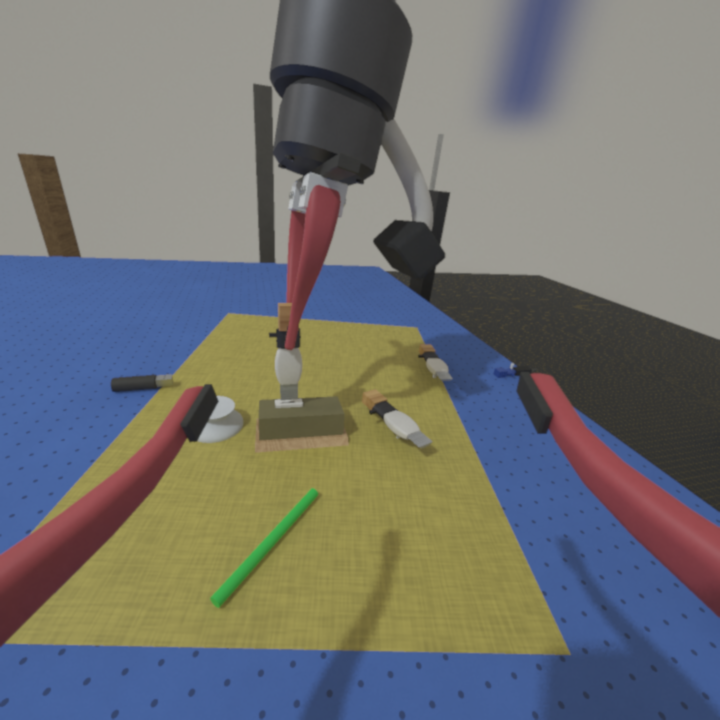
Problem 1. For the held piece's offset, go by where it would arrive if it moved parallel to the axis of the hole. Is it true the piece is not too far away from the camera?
Yes
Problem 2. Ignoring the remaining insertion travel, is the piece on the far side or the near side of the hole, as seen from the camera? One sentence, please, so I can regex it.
It is on the near side.
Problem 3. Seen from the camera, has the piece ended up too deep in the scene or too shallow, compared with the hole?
Too shallow
